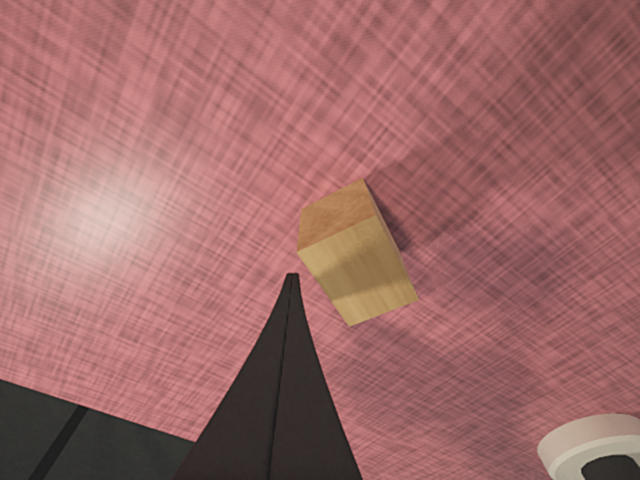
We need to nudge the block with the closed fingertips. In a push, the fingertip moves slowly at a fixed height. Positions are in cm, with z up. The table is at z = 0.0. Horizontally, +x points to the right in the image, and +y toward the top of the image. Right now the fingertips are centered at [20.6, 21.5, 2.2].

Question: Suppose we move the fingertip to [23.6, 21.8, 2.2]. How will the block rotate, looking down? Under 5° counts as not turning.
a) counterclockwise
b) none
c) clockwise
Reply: a

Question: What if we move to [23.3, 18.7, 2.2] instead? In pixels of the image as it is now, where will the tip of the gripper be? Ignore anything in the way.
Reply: [344, 317]

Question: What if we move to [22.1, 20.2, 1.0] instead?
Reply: [323, 282]

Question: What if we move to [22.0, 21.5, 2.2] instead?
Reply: [320, 277]

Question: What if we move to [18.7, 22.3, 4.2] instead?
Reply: [246, 291]
